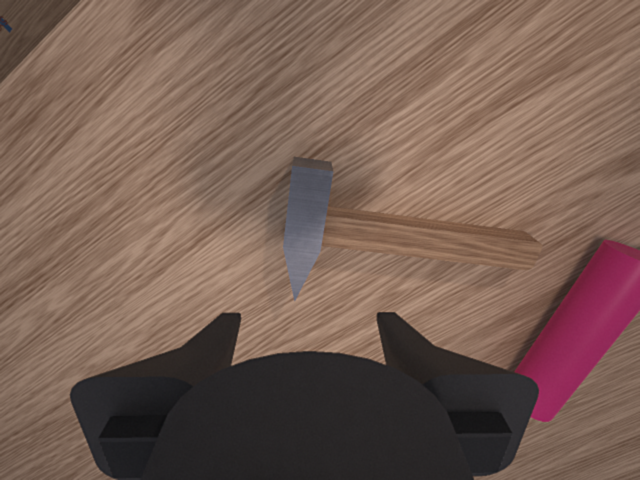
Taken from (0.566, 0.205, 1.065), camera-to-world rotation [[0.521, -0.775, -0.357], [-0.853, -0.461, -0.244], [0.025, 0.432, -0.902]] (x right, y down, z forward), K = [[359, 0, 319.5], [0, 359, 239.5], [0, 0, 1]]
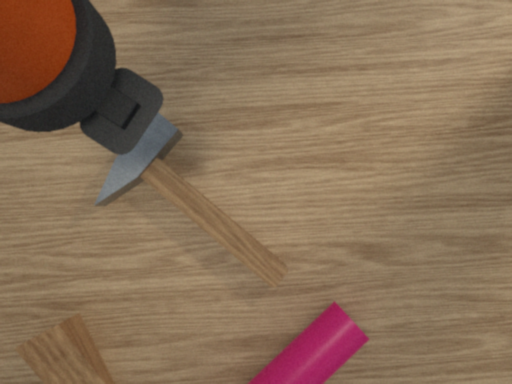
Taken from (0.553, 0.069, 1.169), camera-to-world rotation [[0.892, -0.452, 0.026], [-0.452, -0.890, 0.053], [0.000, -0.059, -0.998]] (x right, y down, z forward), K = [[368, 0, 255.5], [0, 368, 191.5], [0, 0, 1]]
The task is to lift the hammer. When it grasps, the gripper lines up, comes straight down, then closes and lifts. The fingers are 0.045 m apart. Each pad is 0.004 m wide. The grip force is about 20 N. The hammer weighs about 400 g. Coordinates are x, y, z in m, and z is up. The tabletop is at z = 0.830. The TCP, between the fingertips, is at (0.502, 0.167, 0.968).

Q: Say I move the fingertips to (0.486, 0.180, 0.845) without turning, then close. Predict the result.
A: A finger hits the hammer on the way in.

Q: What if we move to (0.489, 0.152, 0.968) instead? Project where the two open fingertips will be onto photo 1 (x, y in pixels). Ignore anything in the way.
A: (263, 360) and (389, 360)

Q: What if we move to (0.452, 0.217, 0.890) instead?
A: (142, 253) and (226, 253)

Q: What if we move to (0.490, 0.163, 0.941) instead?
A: (248, 299) and (356, 299)

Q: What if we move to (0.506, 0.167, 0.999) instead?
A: (227, 381) and (406, 380)

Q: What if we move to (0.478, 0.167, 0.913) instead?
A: (238, 281) and (329, 281)

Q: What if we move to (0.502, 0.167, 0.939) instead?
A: (253, 271) and (364, 271)

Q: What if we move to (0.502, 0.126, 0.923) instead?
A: (336, 292) and (430, 292)

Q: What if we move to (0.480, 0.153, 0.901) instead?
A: (269, 277) and (354, 277)
